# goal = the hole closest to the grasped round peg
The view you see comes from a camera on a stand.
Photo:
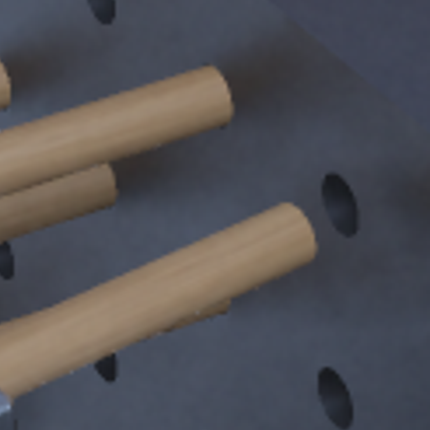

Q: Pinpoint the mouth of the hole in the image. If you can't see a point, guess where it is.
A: [340, 204]

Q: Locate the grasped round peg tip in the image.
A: [295, 233]

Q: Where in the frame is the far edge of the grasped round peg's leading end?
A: [279, 238]

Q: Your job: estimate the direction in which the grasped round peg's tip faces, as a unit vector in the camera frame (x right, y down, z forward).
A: [0.83, -0.33, 0.45]

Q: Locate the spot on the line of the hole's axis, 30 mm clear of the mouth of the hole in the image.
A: [47, 302]

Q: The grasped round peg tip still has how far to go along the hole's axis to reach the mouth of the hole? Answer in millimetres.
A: 6.0 mm

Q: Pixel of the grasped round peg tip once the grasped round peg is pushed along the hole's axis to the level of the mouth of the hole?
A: [352, 214]

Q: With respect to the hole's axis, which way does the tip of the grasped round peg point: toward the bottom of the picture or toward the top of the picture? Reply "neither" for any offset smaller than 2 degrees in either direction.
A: up

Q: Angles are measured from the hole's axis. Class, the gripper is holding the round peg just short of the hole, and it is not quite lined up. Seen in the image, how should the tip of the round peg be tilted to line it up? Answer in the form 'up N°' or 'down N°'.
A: down 5°

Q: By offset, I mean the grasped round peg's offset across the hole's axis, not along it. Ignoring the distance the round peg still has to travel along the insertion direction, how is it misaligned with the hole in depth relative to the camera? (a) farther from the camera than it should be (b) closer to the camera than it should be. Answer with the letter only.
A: b

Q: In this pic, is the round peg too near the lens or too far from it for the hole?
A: Too near
